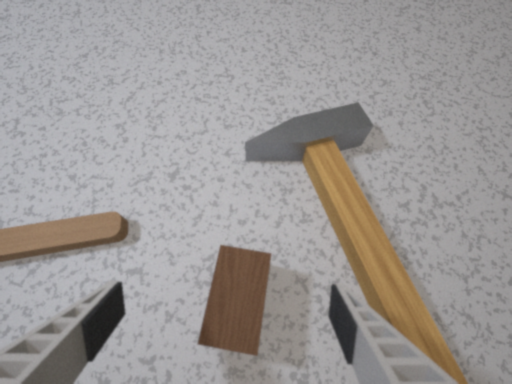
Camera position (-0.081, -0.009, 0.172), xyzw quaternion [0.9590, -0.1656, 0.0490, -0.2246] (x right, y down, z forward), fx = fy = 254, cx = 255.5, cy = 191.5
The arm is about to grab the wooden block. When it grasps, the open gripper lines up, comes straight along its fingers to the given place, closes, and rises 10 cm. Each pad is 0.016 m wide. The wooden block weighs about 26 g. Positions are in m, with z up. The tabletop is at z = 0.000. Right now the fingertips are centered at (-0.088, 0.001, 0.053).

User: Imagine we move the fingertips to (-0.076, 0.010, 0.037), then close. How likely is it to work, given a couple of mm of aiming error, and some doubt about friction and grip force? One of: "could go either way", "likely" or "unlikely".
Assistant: could go either way
